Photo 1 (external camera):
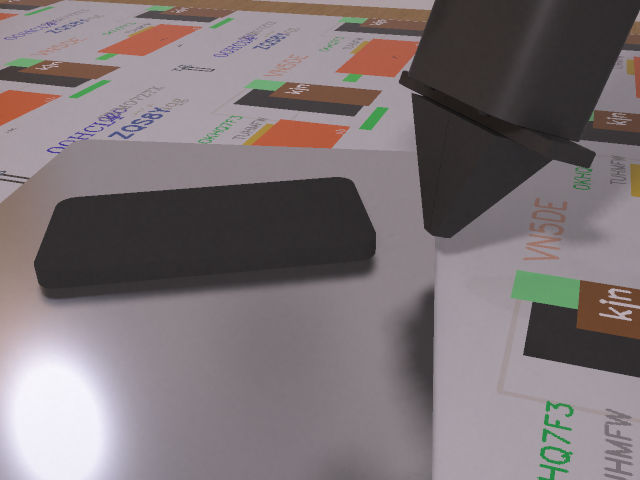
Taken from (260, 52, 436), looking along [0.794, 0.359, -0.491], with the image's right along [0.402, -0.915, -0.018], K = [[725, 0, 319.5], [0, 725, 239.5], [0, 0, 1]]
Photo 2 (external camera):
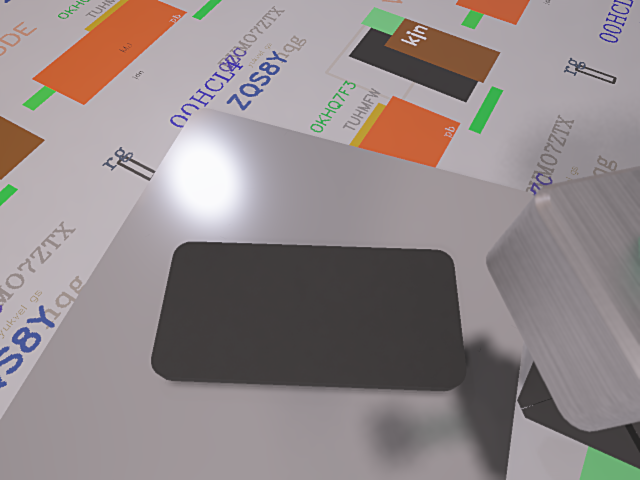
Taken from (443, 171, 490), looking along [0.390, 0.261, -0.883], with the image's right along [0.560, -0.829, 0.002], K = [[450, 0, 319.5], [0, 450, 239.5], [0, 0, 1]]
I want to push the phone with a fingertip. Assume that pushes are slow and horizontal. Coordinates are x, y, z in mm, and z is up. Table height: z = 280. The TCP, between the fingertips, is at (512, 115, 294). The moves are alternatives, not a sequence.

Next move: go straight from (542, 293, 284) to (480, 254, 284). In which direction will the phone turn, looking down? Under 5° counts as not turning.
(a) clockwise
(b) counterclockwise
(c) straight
b

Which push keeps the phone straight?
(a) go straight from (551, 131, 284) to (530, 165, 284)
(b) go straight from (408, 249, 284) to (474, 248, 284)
(a)

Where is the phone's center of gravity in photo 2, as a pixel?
(310, 311)

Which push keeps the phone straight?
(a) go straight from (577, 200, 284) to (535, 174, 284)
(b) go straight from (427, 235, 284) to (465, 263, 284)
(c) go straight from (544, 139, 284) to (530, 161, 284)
(c)

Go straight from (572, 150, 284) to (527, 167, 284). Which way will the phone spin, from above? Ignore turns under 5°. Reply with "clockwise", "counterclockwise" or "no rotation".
clockwise

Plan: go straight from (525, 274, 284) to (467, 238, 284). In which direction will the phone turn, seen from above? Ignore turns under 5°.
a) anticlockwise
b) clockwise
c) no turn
a

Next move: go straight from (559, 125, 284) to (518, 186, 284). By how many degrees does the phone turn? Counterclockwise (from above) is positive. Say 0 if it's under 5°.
0

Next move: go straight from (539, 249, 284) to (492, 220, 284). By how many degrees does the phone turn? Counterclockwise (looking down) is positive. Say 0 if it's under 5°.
11

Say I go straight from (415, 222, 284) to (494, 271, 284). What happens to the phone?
It slides, and turns clockwise by about 40° (seen from above).
